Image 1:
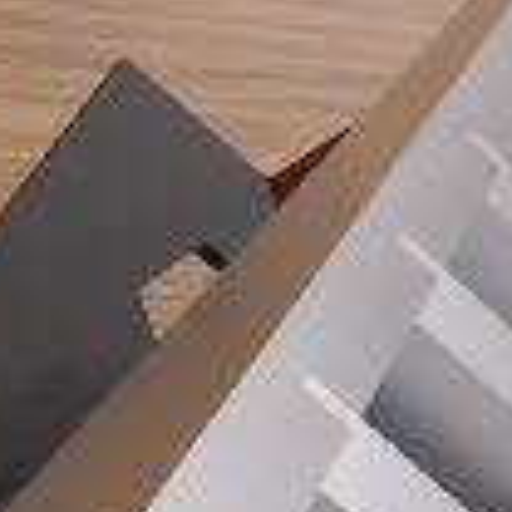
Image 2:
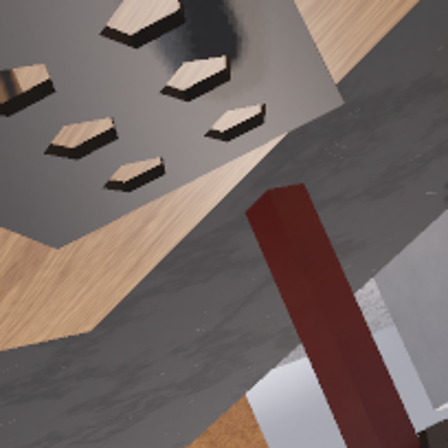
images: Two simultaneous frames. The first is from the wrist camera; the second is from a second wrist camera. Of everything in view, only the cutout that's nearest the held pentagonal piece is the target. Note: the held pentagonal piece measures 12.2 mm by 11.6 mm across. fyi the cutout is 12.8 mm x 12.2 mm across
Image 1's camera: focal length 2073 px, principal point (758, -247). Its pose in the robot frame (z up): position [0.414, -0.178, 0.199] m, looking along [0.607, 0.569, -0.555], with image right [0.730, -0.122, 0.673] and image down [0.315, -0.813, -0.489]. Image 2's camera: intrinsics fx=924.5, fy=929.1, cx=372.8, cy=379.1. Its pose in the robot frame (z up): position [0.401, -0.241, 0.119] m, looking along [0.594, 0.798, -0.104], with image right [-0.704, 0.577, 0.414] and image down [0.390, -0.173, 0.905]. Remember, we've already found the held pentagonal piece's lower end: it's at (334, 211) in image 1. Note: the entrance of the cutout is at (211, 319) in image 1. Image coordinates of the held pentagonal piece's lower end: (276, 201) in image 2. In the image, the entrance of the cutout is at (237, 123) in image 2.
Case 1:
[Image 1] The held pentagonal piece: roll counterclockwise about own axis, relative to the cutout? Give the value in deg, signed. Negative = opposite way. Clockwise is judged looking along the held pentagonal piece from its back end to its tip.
-1

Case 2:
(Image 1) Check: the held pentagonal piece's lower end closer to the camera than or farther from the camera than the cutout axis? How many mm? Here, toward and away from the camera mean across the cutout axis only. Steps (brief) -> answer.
Image 1: tip at (334, 211), cutout at (211, 319)
Image 2: tip at (276, 201), cutout at (237, 123)
Let g be the gap along the axis, d the offset away from image 1's camera, and s the offset downward in image 1
s ≈ -1.9 mm
In image 1 it looks 12.3 mm out along the axis: 0.59 g + 0.81 d + 0.01 s = 12.3
In image 2 it looks 15.4 mm out along the axis: 0.92 g + 0.38 d - 0.1 s = 15.4
Solving: g = 14.7 mm, d = 4.5 mm
Answer: 4.5 mm farther

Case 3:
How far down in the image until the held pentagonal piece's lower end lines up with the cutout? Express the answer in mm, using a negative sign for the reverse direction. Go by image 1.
+1.9

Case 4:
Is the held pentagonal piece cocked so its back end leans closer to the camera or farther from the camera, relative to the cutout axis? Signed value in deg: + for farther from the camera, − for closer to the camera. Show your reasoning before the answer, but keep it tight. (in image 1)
Tip at (334, 211)
10 mm back along its center line: (400, 172)
If it were straight, that would be at (405, 164)
The difference has a component of 7.9 px closer to the camera
At about 9.76 px/mm, that's 7.9 / 9.76 = 0.8 mm
Its back end leans asin(0.8 / 10) = 5° that way, so its tip points farther from the camera
Answer: -5

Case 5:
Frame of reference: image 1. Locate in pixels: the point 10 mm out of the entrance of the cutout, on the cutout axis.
(276, 277)

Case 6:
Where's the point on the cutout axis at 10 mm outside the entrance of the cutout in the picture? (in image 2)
(259, 172)

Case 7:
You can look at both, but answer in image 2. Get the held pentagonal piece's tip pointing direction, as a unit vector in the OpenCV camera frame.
[-0.40, -0.90, 0.19]

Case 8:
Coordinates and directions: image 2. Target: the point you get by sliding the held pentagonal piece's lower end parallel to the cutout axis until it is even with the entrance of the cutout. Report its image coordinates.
(245, 132)

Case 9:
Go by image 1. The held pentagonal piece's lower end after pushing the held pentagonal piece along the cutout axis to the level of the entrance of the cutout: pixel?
(239, 274)

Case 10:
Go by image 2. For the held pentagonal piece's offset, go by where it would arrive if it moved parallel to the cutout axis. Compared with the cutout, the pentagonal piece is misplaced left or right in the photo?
Right

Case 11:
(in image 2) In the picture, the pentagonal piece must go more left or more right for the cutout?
More left
